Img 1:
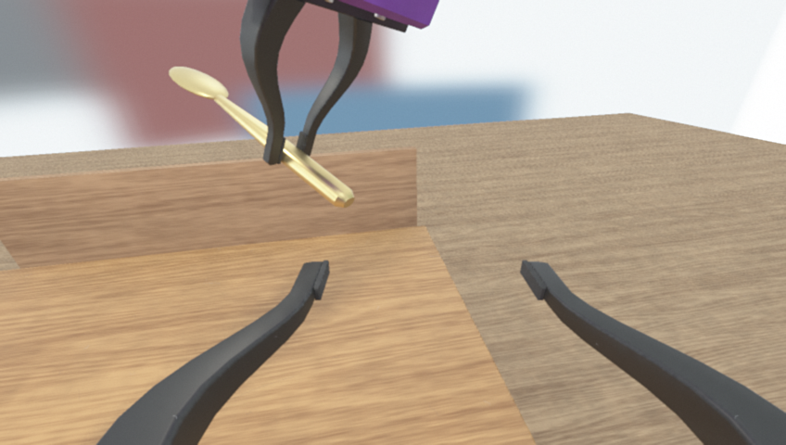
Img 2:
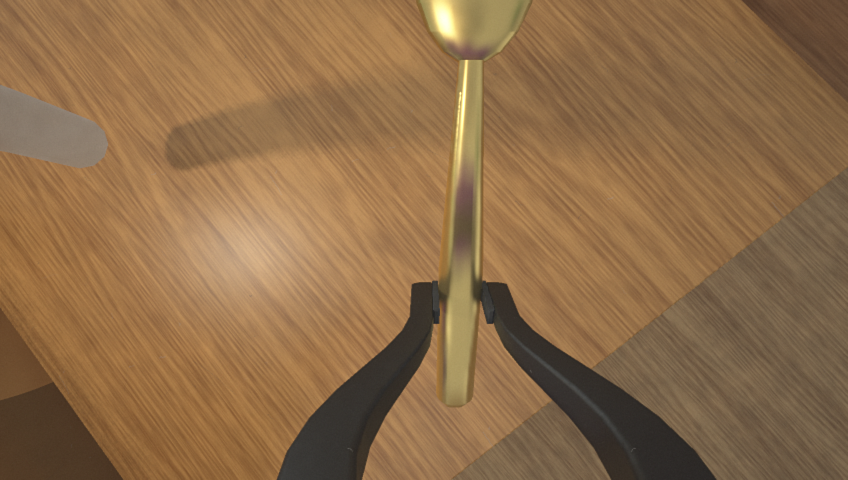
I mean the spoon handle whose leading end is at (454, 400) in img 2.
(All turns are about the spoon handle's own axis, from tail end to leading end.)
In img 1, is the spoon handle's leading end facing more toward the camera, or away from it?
Toward
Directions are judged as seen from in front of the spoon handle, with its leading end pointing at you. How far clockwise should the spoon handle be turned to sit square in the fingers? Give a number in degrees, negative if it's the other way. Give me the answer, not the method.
0
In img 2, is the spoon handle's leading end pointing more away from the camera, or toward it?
Away
